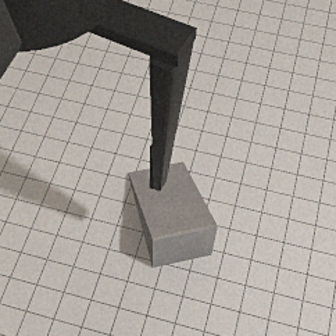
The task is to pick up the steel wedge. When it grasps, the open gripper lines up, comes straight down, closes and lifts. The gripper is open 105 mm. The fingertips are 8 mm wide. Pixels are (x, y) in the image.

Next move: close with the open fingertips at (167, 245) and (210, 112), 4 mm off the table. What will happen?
A finger hits the steel wedge on the way in.
